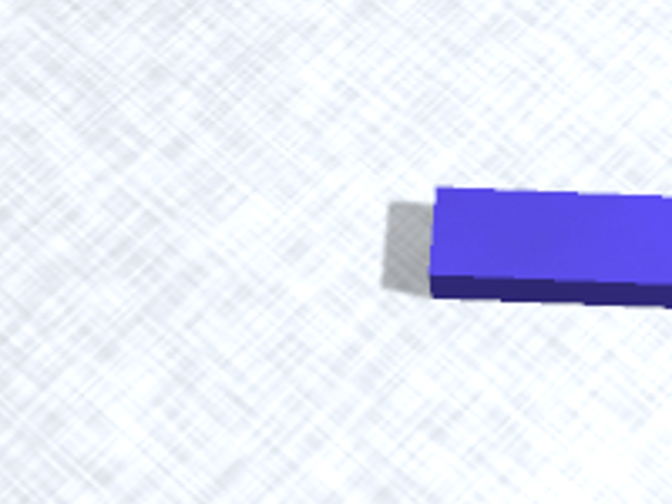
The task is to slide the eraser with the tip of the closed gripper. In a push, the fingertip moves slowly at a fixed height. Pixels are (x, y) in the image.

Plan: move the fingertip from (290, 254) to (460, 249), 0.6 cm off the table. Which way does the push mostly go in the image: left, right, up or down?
right

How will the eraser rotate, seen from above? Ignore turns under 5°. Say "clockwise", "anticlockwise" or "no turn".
no turn
